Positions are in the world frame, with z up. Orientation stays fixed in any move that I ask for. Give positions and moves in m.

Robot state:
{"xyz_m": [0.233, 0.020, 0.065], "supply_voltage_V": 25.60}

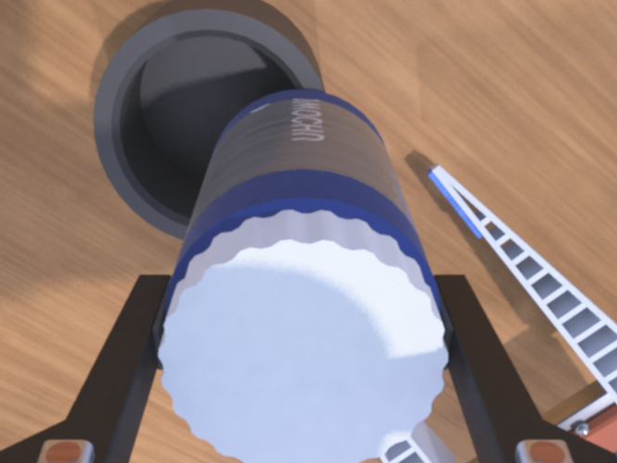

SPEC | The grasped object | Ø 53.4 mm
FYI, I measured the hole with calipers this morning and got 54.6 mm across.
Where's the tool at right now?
[0.233, 0.020, 0.065]
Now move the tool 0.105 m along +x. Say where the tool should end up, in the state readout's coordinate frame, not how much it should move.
[0.338, 0.020, 0.065]
